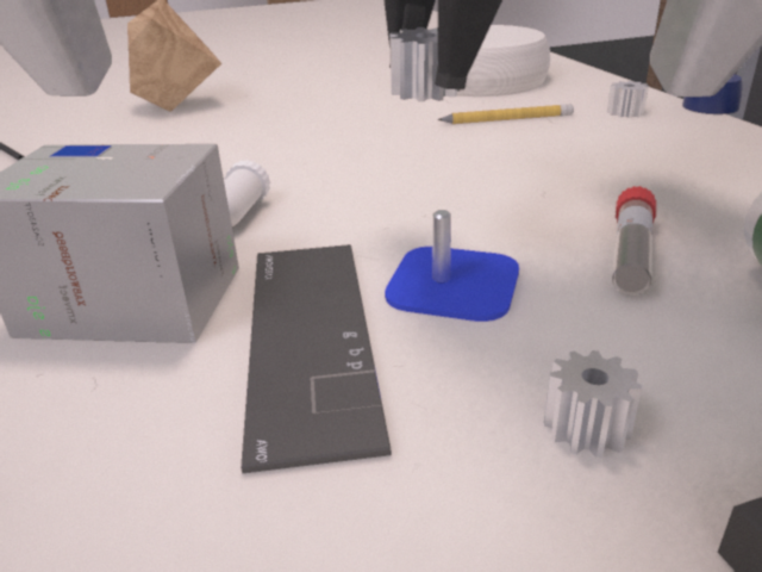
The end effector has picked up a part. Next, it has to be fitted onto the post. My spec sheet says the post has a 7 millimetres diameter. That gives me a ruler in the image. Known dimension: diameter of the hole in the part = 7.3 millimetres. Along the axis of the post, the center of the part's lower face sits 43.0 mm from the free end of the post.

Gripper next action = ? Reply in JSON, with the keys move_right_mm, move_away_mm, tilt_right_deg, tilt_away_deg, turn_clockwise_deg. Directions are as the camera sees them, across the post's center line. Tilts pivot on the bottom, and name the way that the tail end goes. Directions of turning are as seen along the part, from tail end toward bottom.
{"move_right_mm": 6.2, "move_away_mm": -5.9, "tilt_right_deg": -1, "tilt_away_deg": 2, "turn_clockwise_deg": 0}
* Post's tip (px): [442, 212]
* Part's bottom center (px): [424, 91]
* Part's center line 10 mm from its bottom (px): [425, 61]
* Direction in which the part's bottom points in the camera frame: [0.02, 0.83, 0.55]
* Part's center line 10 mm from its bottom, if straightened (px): [424, 60]
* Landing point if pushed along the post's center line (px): [425, 206]
